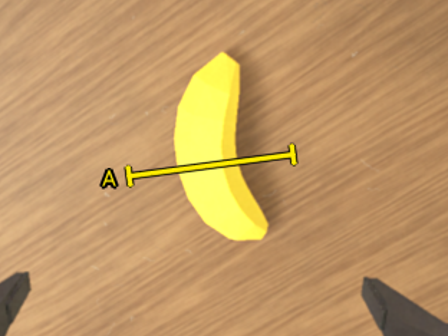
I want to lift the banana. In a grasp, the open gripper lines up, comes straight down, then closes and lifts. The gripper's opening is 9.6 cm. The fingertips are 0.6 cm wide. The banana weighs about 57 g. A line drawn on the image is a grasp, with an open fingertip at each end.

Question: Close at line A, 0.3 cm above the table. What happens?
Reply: It's held firmly, and lifts cleanly.
